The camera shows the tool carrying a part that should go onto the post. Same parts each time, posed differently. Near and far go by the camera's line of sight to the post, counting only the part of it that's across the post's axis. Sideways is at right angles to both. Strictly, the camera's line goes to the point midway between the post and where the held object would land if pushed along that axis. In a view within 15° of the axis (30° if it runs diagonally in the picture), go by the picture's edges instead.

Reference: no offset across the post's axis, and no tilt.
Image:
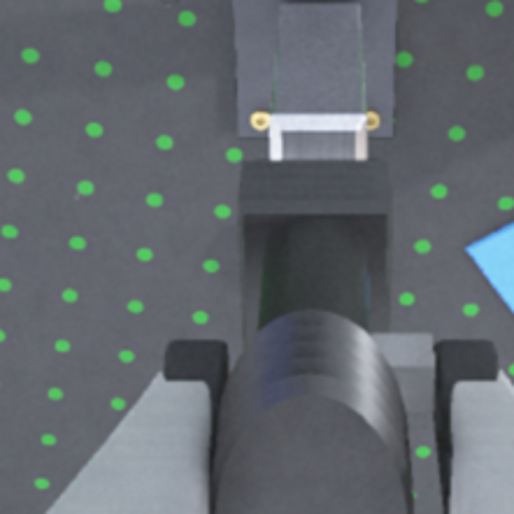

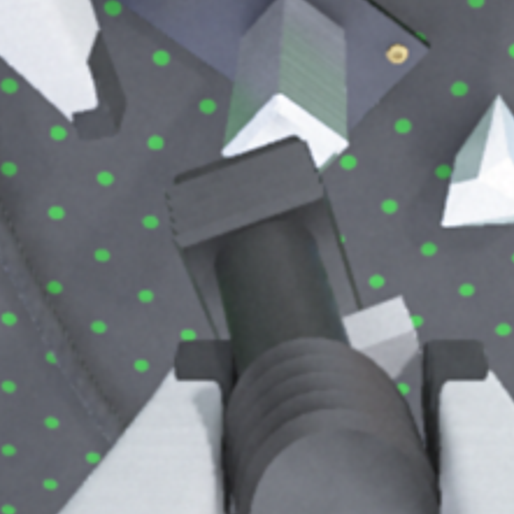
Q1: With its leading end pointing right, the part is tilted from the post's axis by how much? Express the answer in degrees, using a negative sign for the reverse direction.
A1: -15

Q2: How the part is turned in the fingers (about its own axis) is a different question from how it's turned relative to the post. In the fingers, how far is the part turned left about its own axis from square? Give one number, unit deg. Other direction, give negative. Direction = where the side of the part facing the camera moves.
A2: 13

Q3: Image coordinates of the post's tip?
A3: (284, 154)

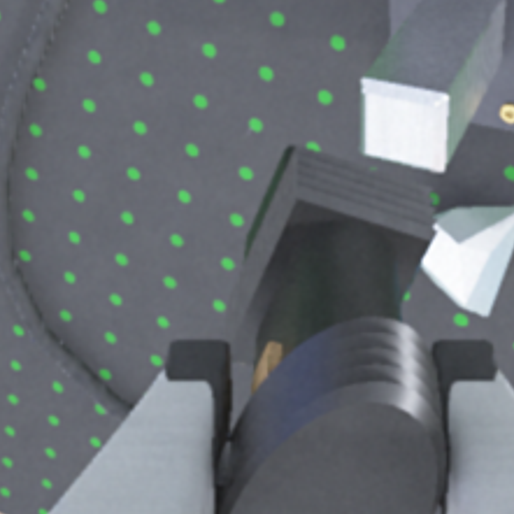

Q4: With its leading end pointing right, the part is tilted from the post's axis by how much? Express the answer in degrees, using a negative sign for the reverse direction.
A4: -19

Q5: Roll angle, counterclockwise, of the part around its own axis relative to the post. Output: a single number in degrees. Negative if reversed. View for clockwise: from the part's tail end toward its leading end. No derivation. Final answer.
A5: -21

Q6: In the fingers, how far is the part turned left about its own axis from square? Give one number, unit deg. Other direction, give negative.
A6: -21

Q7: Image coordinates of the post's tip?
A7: (399, 130)
